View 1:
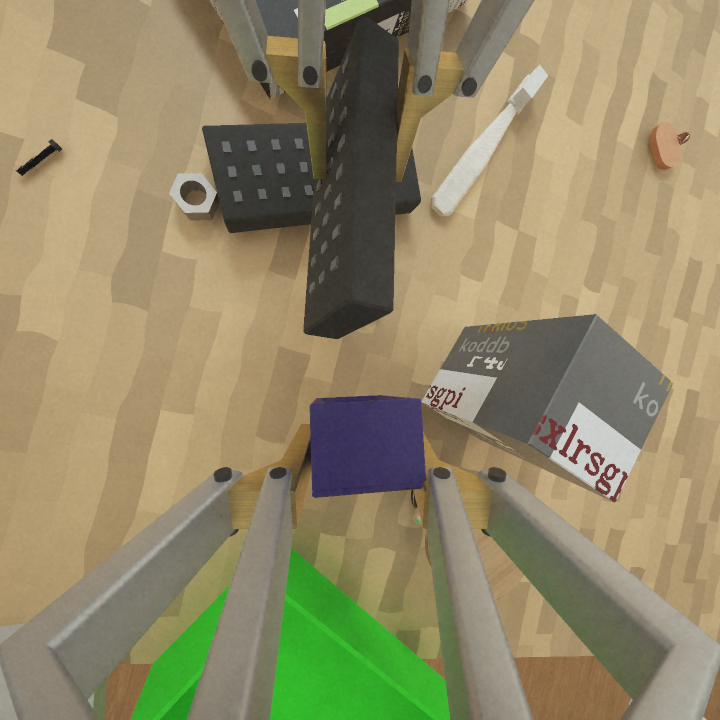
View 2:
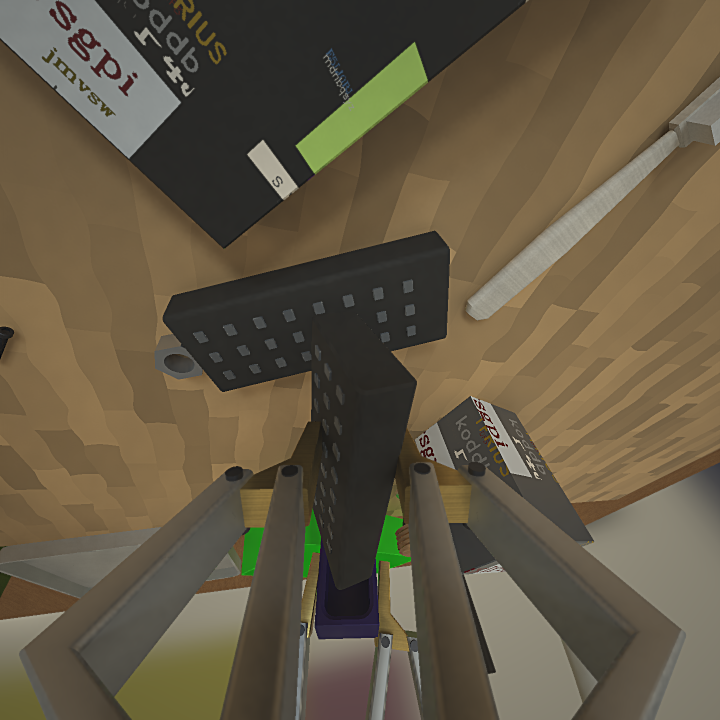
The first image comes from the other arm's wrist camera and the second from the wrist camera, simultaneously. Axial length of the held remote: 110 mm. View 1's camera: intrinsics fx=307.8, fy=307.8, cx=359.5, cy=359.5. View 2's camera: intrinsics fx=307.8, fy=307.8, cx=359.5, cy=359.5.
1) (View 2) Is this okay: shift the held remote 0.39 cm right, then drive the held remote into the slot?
No. Swing the held remote's back end 6° left and 4° towards the camera, pivoting on its tip. Twist it 21° clockwise, as seen from its back end. Then make that move, and slide it straight in.
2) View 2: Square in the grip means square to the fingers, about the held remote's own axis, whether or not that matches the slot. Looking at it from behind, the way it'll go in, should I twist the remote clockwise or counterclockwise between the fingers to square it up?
clockwise
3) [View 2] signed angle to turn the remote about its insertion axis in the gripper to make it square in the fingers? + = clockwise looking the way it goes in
+21°
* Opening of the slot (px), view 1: (355, 398)
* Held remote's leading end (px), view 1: (342, 324)
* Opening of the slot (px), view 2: (347, 555)
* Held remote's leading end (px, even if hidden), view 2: (338, 534)
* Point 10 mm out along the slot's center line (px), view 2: (347, 547)
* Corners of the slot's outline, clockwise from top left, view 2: (329, 509), (366, 508), (370, 614), (323, 615)
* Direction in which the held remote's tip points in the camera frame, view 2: [-0.09, 0.84, 0.54]
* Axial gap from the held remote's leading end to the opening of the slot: 2.80 cm
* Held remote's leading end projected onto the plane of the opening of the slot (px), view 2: (340, 557)
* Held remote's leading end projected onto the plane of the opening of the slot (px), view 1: (345, 398)
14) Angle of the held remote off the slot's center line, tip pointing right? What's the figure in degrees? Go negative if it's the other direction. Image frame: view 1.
-5
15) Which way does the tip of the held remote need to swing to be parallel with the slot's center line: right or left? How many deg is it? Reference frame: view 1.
Right, 5°
